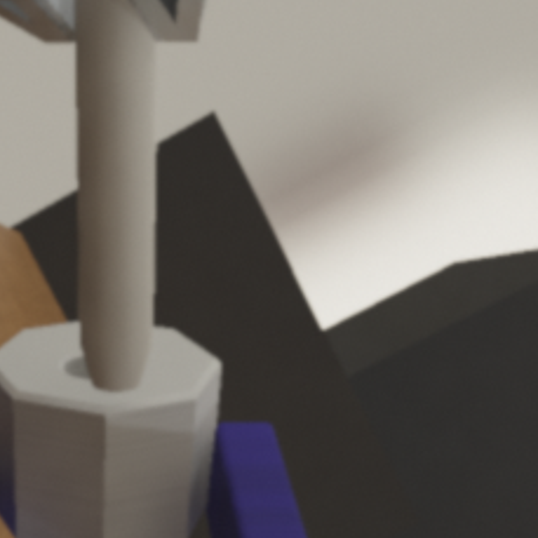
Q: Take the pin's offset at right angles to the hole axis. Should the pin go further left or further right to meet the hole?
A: left
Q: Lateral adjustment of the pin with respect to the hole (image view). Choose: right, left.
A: Left
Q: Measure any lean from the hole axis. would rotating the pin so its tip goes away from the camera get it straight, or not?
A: yes
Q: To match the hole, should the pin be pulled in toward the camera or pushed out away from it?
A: Pushed out
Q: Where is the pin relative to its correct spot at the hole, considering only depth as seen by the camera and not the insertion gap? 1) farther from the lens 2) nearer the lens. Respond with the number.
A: 2
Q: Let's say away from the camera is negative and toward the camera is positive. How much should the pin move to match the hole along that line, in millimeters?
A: -15.7 mm
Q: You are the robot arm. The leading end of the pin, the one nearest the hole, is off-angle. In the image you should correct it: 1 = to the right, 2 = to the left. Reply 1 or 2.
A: 2
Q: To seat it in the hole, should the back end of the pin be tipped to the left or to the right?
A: right
